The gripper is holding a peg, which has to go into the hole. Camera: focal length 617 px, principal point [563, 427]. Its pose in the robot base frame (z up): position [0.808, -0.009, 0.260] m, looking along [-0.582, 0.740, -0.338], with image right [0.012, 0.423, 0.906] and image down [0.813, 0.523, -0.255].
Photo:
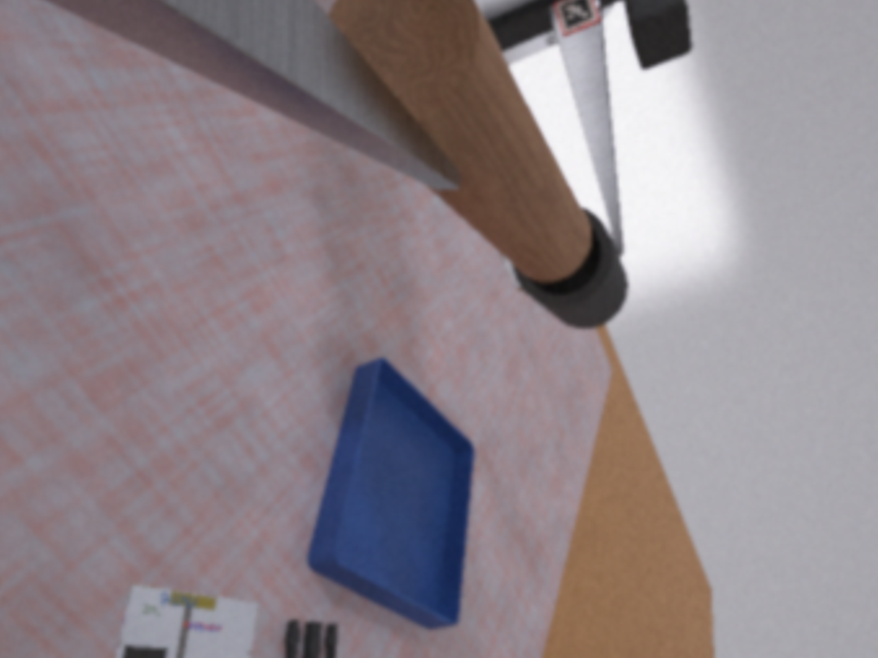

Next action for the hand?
It's lined up and straight, so push it straight in.
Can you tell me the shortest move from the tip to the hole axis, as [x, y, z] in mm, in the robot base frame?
[0.0, 0.0, 0.0]
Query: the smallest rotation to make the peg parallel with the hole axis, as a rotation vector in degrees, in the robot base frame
[0, 0, 0]
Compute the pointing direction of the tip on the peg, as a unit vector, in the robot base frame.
[-0.56, 0.82, -0.14]
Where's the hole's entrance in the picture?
[561, 254]
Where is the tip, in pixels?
[548, 238]
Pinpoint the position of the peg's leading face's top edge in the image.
[548, 195]
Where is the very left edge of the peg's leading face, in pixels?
[507, 240]
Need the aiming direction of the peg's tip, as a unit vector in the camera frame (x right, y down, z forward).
[0.21, 0.01, 0.98]
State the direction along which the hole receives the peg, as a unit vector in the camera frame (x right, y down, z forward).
[0.21, 0.01, 0.98]
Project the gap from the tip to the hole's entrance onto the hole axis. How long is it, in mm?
Hard to tell from this far: probably 13 to 40 mm. A closer look would help.
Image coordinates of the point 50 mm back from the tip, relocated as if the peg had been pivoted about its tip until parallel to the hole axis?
[507, 185]
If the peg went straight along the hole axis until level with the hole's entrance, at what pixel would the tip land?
[561, 254]
